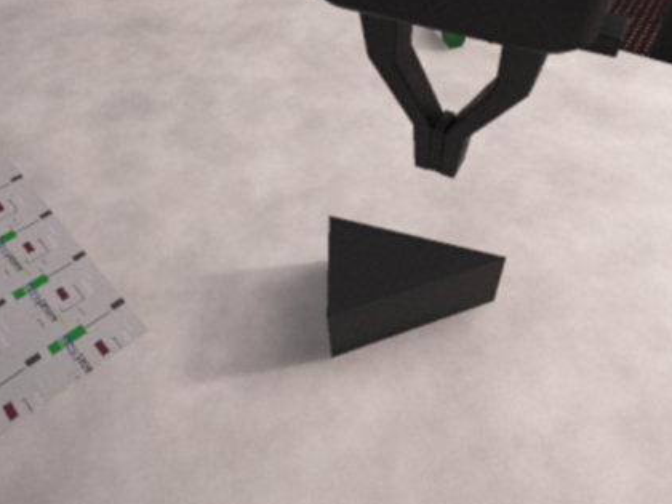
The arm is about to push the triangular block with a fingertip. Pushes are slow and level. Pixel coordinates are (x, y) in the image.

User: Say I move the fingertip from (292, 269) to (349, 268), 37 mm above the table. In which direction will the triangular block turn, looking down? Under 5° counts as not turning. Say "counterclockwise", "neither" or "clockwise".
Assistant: neither
